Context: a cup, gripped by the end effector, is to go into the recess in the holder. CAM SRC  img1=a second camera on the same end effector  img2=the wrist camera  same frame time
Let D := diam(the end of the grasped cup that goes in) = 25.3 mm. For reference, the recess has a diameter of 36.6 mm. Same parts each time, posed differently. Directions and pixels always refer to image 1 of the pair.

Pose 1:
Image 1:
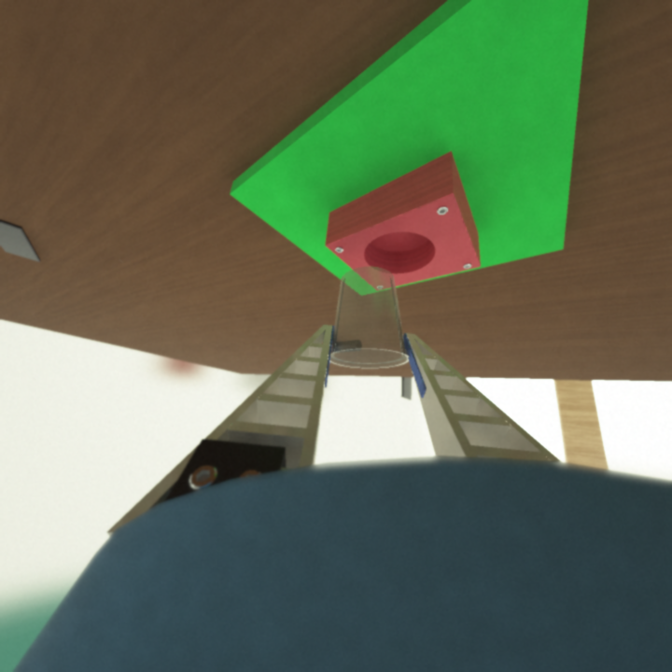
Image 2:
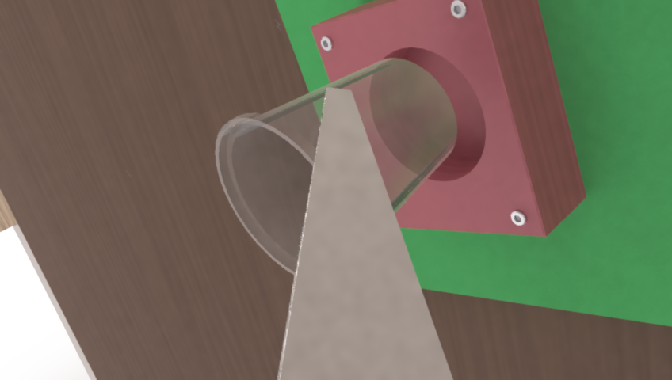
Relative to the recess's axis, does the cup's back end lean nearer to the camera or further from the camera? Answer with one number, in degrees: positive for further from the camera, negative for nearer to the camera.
-1

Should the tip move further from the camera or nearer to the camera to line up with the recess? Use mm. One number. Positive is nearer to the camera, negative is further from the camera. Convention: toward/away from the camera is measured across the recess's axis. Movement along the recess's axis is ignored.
-9.8

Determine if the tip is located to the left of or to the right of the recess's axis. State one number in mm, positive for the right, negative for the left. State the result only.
-14.7
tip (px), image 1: (367, 281)

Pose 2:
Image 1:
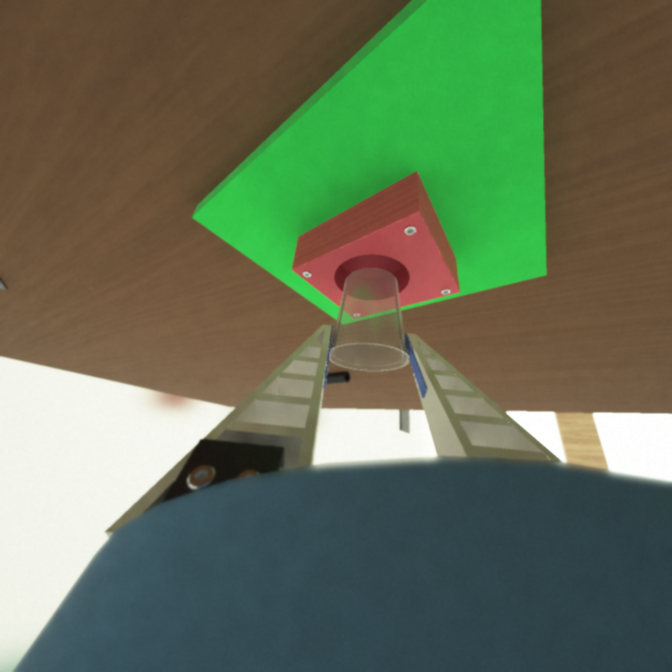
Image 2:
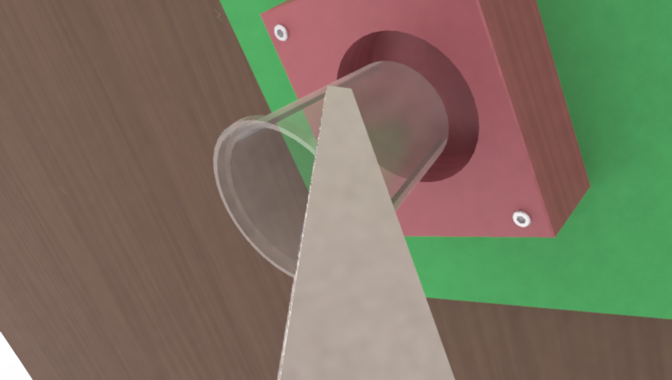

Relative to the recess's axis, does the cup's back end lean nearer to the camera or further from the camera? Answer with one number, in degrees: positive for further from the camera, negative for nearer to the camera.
0

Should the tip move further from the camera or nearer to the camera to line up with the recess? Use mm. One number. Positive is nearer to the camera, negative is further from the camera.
0.0

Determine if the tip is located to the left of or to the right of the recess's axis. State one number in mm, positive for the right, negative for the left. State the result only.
0.0
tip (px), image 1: (370, 284)

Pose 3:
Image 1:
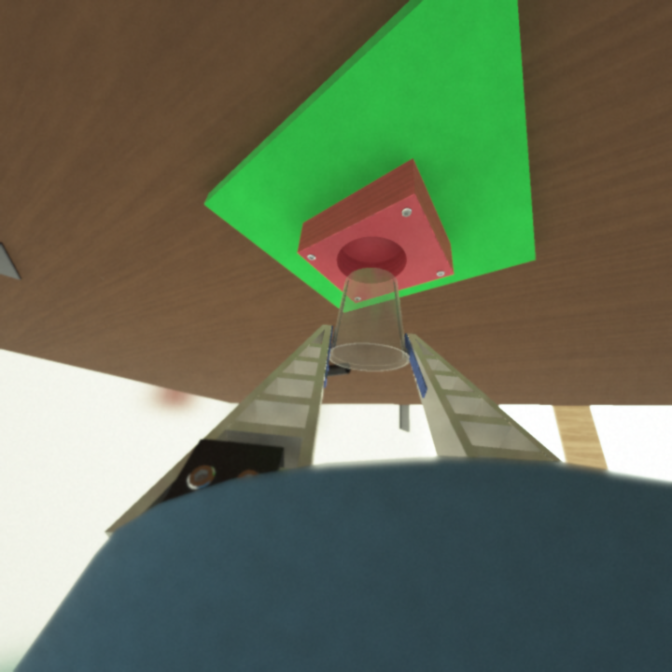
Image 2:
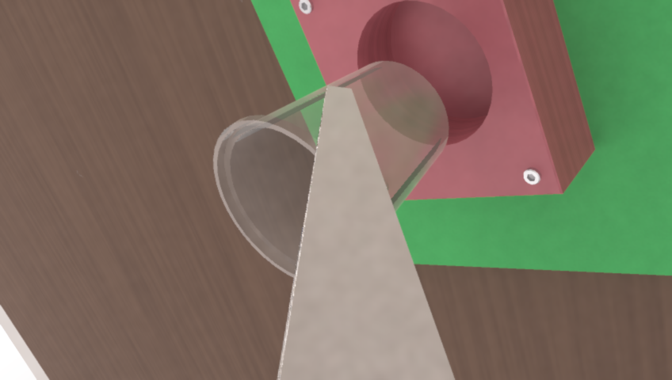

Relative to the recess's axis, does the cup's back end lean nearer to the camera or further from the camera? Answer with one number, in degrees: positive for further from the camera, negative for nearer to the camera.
0

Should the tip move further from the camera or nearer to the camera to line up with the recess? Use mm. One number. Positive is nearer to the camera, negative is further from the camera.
-4.0

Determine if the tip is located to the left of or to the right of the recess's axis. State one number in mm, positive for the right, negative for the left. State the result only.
0.5
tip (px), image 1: (370, 284)

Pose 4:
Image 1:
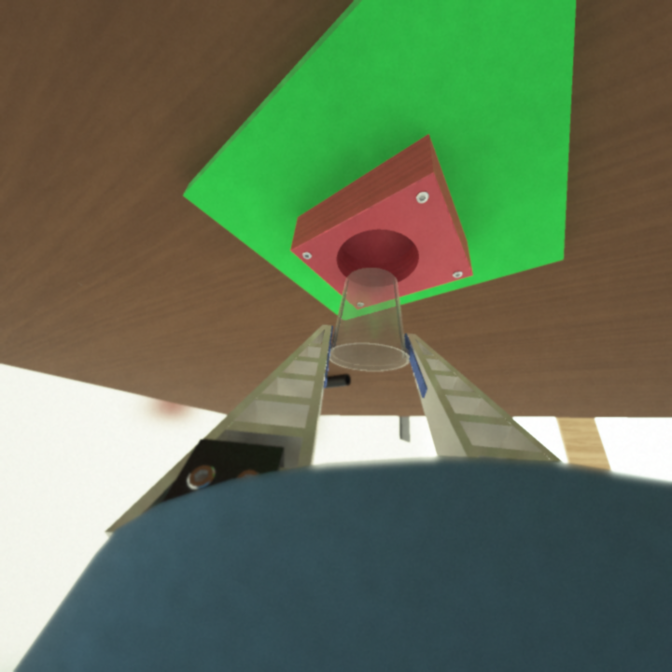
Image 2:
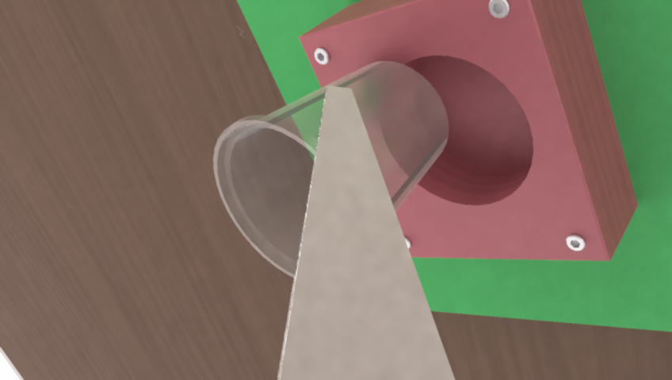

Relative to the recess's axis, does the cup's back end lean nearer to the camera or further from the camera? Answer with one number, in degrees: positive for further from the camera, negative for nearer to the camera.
2

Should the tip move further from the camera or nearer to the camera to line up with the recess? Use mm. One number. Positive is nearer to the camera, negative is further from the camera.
11.7

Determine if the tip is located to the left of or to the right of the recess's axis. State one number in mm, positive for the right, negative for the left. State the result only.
-2.4
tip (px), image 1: (370, 284)

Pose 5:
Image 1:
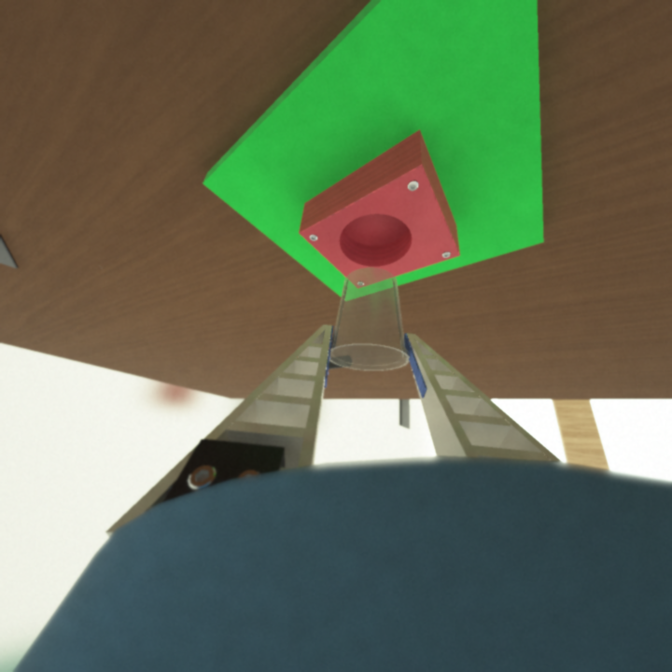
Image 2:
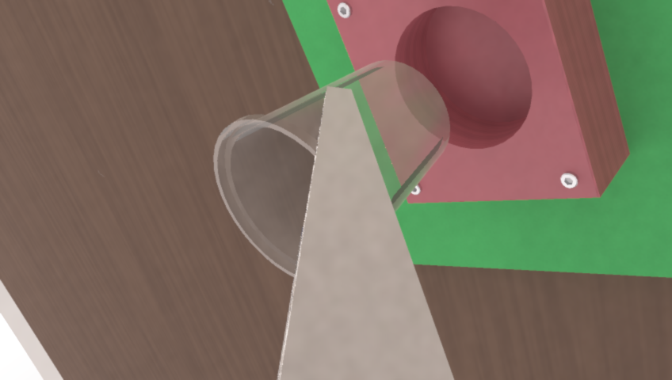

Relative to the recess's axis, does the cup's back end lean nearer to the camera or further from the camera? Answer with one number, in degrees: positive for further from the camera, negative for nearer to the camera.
0

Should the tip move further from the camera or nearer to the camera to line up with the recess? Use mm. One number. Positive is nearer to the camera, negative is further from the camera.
2.4

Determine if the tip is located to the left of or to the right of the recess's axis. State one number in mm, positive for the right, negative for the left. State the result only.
-1.3
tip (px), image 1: (370, 284)
